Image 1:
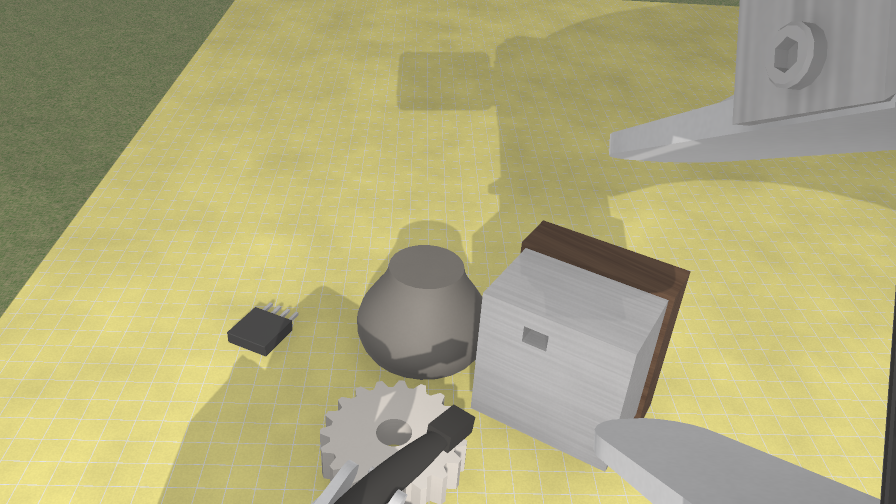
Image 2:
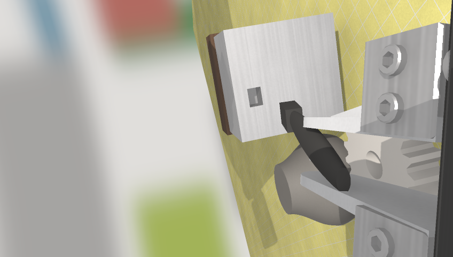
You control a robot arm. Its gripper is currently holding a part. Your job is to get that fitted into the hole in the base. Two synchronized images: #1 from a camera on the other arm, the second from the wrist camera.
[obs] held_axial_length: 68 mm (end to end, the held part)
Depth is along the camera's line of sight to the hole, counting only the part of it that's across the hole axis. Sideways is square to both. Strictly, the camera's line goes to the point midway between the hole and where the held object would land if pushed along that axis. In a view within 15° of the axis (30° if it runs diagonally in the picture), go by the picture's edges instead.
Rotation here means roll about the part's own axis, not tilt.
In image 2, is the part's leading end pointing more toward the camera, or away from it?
Away
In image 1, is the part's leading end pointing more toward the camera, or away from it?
Away
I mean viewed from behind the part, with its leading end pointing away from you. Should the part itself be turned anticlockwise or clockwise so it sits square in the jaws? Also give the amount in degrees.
11.0° clockwise
